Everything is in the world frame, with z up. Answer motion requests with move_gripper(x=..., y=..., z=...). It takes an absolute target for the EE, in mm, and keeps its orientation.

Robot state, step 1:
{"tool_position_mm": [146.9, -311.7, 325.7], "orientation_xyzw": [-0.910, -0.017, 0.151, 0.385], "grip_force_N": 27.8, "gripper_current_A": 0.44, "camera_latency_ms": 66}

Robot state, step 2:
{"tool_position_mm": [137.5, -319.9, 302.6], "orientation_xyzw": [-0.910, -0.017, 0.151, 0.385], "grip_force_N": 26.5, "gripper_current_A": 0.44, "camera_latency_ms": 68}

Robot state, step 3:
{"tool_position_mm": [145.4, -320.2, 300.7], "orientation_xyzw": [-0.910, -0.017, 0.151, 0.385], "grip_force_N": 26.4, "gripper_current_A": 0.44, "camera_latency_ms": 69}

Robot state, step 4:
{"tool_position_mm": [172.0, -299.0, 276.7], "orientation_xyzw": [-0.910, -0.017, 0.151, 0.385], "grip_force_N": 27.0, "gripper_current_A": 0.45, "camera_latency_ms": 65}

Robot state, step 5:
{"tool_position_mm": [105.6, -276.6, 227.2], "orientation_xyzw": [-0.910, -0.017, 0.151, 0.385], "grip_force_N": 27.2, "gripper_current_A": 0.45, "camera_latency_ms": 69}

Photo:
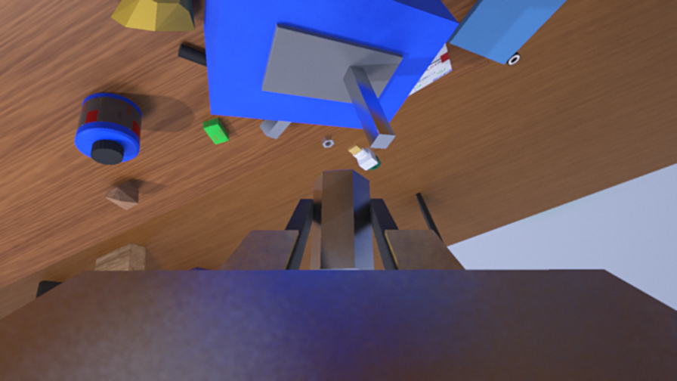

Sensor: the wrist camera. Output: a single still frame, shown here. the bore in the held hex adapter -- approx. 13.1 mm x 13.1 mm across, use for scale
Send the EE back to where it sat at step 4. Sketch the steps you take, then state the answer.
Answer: Now at [105.6, -276.6, 227.2]
Move by [66.4, -22.4, 49.5]
x: 105.6 + 66.4 = 172.0
y: -276.6 - 22.4 = -299.0
z: 227.2 + 49.5 = 276.7
=> move_gripper(x=172.0, y=-299.0, z=276.7)
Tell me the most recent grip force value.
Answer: 27.2 N
